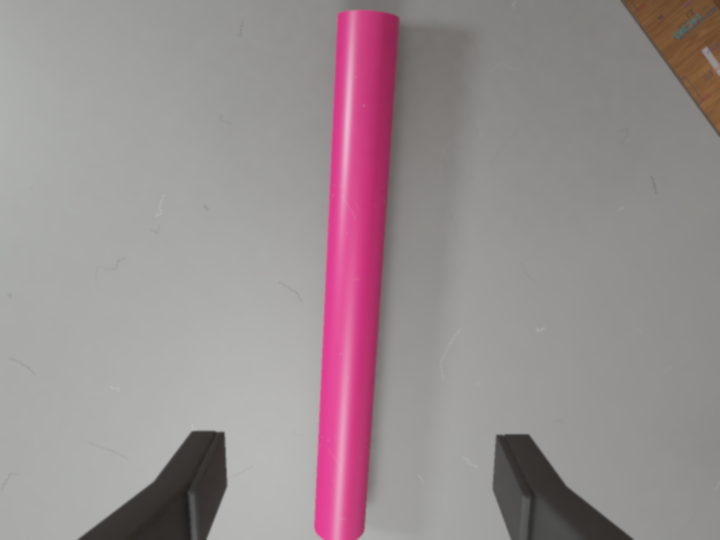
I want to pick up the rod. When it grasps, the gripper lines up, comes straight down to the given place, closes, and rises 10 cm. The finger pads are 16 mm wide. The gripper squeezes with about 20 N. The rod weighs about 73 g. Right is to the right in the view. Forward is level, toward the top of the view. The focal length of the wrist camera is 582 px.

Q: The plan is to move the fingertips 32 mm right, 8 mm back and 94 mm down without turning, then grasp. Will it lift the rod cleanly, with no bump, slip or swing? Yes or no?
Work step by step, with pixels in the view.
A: Open fingertips: (356, 355) and (520, 357)
Their height above the table: 7 mm
Way in: a finger hits the rod at (347, 387).
Answer: No

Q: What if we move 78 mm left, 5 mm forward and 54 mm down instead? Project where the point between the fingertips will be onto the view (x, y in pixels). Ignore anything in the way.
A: (135, 361)

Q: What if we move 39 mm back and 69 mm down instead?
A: (361, 456)
